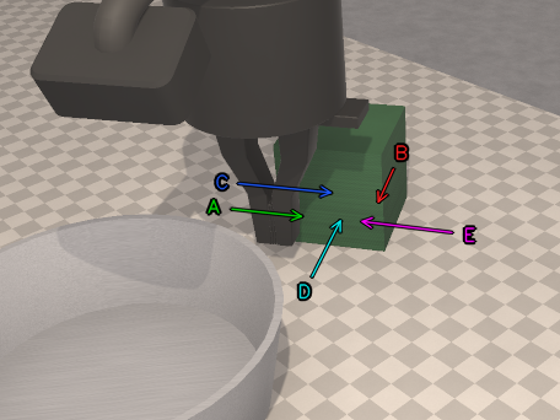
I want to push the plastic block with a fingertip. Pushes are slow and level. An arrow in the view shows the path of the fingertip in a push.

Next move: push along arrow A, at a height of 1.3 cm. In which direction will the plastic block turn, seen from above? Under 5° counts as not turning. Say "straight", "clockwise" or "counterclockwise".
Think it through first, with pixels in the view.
The push goes from (231, 209) to (301, 216).
In the view, it goes mostly right.
The center of mass is at (344, 172). Projected to the push's height, it's at (345, 198).
The push's line passes below the center of mass.
Pushing right, below the center of mass, turns it counterclockwise.
Answer: counterclockwise
